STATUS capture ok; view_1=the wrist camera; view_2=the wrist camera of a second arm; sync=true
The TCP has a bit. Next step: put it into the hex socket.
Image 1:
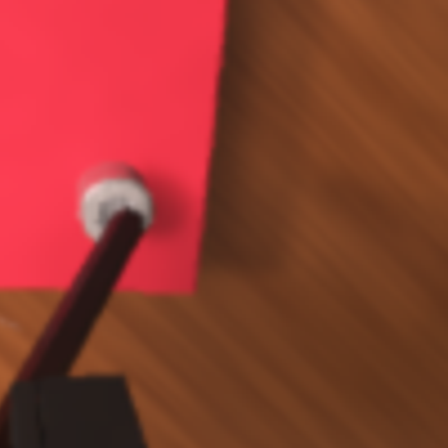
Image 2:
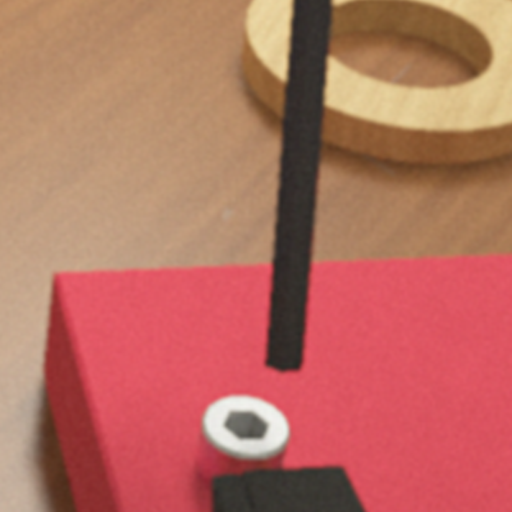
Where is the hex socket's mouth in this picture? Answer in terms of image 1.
(117, 214)

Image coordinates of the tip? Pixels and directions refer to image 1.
(129, 222)

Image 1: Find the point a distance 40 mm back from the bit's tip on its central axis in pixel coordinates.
(31, 394)

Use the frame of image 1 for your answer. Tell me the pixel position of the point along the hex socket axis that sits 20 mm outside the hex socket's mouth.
(138, 293)

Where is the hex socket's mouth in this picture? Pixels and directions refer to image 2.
(246, 424)

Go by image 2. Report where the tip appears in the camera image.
(283, 366)

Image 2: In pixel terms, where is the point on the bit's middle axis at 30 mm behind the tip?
(309, 46)

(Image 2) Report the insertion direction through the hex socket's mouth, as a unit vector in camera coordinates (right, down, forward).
[-0.06, 0.77, 0.63]

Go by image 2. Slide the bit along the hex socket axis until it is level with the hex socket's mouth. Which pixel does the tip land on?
(271, 425)

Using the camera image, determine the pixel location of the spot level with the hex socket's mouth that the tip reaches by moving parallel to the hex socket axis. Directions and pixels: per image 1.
(121, 195)

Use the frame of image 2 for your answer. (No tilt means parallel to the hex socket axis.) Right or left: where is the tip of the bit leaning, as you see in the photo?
right

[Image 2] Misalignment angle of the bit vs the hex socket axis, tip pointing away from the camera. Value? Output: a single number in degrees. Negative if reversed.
-17

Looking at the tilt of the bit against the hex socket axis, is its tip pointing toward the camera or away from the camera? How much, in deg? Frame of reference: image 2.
toward, 17 deg

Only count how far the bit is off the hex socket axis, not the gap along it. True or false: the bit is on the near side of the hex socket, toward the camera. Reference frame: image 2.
False

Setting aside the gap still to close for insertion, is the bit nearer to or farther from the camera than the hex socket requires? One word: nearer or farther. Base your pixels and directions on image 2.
farther

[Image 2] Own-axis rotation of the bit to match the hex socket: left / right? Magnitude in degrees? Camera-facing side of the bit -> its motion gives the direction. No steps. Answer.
left, 5 deg

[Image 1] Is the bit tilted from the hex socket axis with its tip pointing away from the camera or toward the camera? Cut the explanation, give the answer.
away

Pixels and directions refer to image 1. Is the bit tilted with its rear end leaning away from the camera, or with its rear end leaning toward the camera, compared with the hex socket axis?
toward

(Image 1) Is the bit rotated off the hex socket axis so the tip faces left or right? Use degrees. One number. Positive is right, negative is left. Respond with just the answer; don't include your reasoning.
17

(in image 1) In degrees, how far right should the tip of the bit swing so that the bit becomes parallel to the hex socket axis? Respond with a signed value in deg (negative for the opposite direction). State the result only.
-17
